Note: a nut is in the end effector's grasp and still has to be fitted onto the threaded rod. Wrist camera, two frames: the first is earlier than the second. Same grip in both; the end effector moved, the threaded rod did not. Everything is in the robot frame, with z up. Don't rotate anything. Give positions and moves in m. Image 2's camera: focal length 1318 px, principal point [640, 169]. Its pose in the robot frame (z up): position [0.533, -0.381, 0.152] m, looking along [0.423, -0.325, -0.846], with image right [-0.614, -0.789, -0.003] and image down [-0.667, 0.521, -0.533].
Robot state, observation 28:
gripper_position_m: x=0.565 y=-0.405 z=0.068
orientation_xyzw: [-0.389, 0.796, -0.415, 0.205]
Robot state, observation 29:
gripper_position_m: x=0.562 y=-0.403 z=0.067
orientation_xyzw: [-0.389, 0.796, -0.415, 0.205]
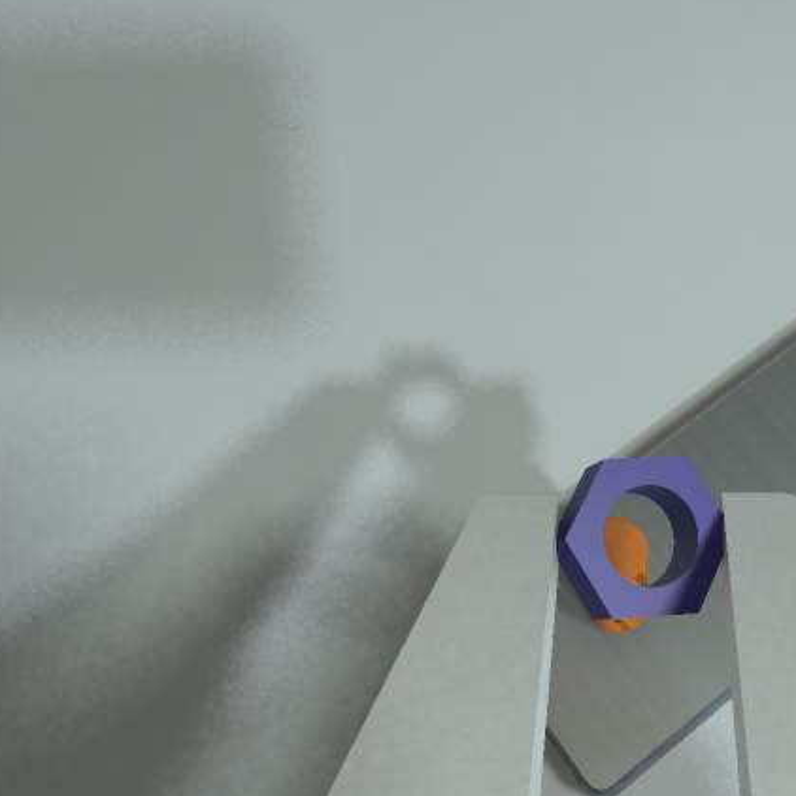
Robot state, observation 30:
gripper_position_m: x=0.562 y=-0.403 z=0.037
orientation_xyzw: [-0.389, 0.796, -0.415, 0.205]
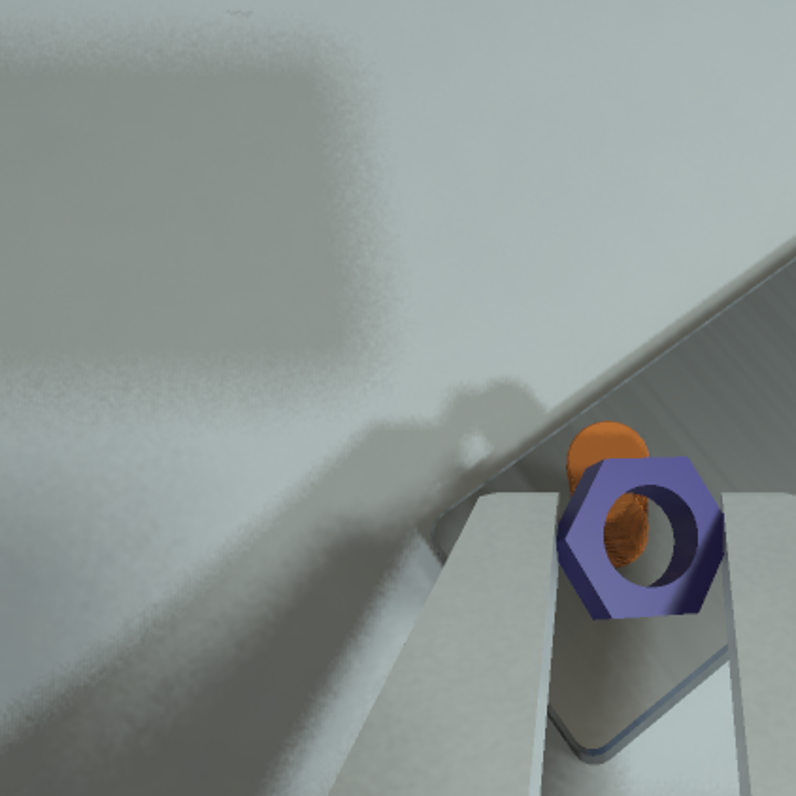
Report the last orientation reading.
[-0.389, 0.796, -0.415, 0.205]
